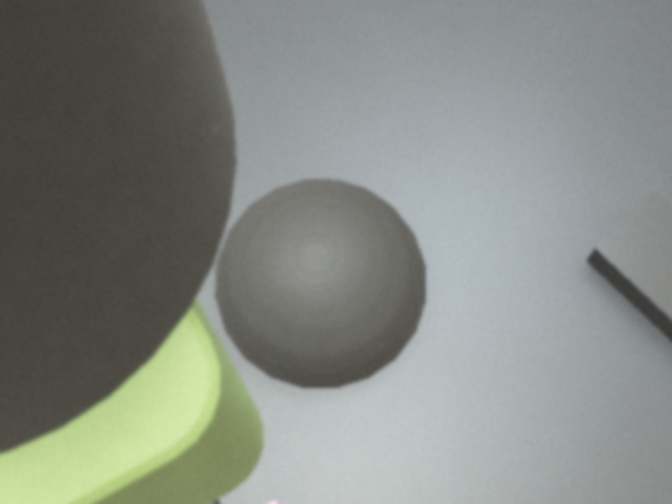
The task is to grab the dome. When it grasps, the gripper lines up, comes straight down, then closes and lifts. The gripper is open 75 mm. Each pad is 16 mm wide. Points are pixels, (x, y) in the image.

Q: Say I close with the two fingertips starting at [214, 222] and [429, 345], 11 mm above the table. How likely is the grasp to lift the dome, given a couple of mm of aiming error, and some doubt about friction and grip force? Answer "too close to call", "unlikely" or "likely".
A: likely
